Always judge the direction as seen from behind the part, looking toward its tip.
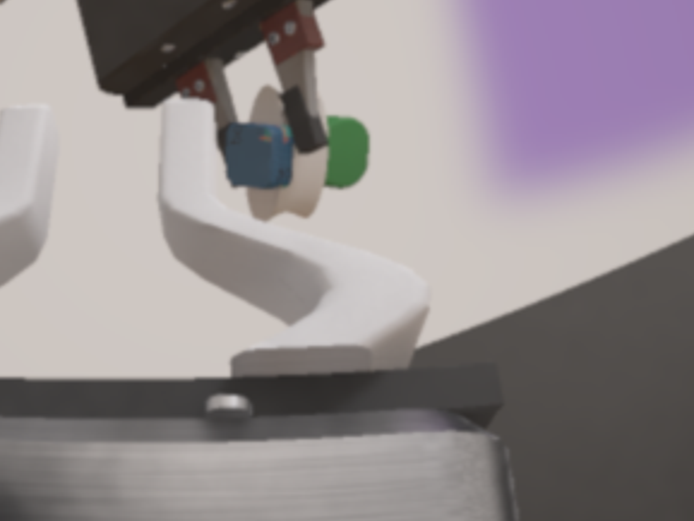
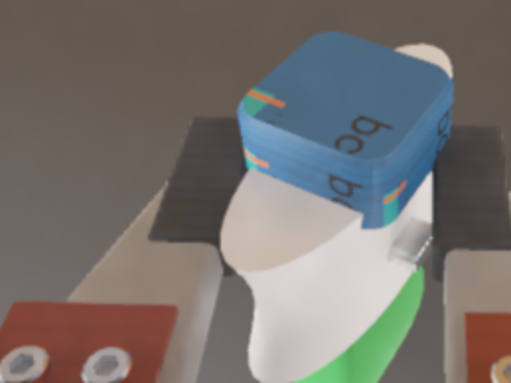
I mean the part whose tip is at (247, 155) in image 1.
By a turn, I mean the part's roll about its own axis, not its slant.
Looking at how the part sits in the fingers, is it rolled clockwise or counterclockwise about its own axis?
Counterclockwise
